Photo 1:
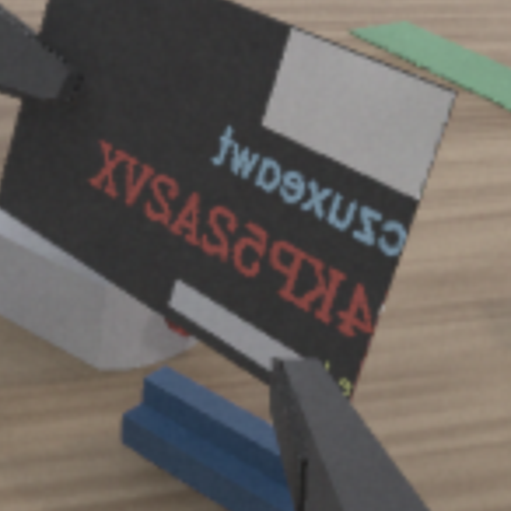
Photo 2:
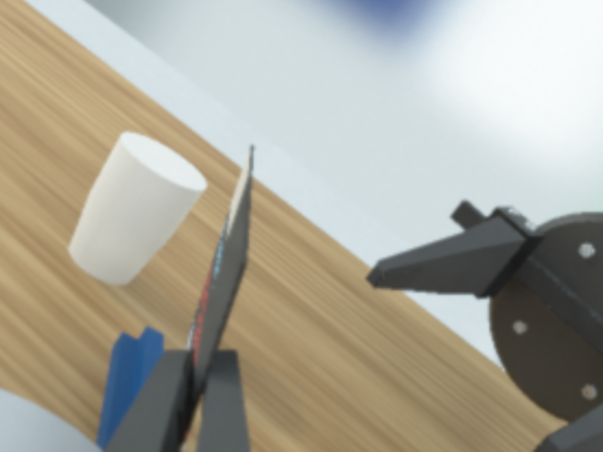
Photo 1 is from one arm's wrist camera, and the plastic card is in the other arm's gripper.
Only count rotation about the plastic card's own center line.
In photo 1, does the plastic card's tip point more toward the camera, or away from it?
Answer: toward
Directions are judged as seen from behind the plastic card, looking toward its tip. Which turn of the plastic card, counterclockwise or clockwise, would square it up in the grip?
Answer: counterclockwise
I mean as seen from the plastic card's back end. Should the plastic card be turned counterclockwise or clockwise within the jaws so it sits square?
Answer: counterclockwise
